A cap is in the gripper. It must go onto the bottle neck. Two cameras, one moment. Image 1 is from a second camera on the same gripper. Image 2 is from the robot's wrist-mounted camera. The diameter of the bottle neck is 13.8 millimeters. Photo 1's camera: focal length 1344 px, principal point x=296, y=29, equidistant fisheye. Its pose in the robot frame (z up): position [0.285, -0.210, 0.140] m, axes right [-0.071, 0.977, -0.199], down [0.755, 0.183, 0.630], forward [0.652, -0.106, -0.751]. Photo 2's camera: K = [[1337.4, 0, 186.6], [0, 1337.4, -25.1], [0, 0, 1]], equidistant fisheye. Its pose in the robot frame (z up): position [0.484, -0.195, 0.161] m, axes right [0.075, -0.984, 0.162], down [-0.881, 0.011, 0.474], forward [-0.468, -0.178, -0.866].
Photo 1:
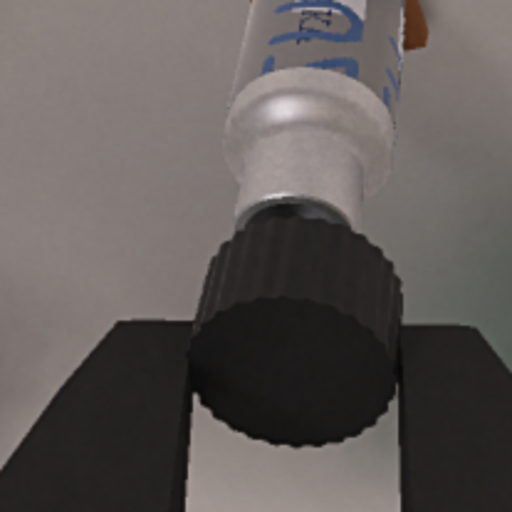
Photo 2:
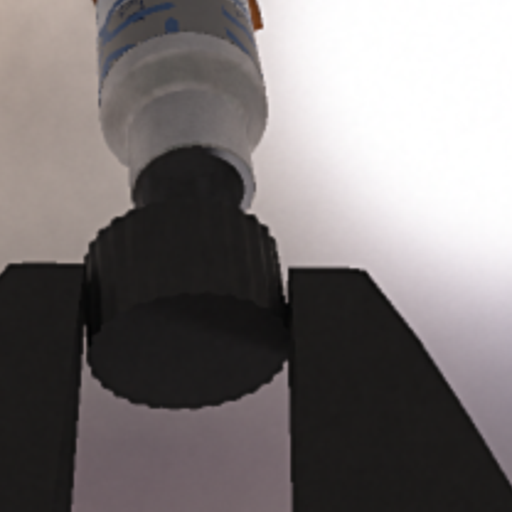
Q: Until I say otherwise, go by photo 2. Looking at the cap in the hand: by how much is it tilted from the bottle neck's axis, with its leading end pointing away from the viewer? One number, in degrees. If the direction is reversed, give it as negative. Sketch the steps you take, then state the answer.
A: Leading end at x=181, y=262
10 mm back along its center line: x=188, y=339
If it were straight, that would be at x=187, y=330
The difference has a component of 9.8 px away from the viewer
At about 6.92 px/mm, that's 9.8 / 6.92 = 1.4 mm
Its rear end leans asin(1.4 / 10) = 8° that way, so its leading end points toward the viewer
So: -8

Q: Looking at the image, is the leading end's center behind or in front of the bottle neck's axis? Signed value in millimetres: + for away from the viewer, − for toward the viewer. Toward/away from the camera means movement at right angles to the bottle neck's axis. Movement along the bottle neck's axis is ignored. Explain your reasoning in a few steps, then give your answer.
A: Photo 2: leading end at x=181, y=262, bottle neck at x=193, y=193
Photo 1: leading end at x=303, y=294, bottle neck at x=294, y=239
Let g be the gap along the axis, d the offset away from photo 2's camera, and s the offset to the right in photo 2
s ≈ -2.1 mm
In photo 2 it looks 7.1 mm out along the axis: 0.64 g + 0.77 d + 0.01 s = 7.1
In photo 1 it looks 5.4 mm out along the axis: 0.74 g - 0.66 d + 0.12 s = 5.4
Solving: g = 9.1 mm, d = 1.7 mm
So: 1.7
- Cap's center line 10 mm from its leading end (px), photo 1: x=292, y=362
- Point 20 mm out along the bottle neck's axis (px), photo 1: x=272, y=388
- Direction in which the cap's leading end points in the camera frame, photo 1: [0.11, -0.50, 0.86]
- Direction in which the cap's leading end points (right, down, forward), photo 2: [-0.07, -0.62, 0.78]
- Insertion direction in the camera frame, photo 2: [-0.07, -0.51, 0.86]
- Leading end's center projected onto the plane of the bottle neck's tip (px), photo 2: x=175, y=206
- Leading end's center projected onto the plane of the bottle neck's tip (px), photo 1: x=312, y=230

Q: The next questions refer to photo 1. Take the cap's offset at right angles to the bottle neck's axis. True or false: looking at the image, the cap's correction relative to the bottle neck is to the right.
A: False
